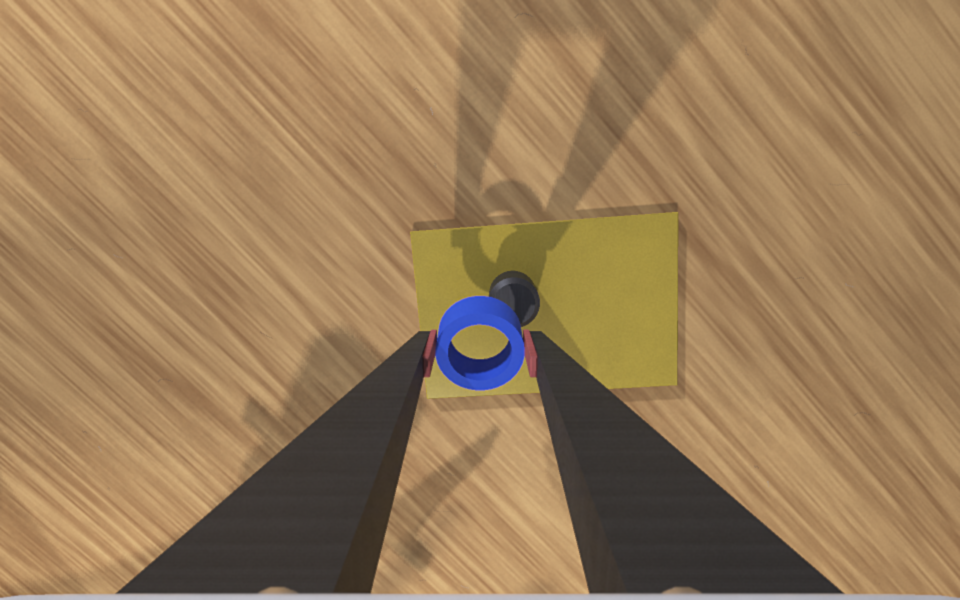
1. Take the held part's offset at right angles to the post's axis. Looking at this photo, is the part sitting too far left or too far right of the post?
It's sitting too far left.
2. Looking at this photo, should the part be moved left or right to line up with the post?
It should be moved right.
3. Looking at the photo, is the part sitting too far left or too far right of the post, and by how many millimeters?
Too far left, 13 mm
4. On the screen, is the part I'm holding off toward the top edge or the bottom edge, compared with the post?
bottom
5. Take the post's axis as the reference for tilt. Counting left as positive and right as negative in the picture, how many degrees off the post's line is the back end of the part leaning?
-2°
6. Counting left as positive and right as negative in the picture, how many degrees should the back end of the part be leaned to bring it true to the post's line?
2°
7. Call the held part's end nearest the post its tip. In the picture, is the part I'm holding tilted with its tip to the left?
Yes
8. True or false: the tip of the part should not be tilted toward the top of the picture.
True
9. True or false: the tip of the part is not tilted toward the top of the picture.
False
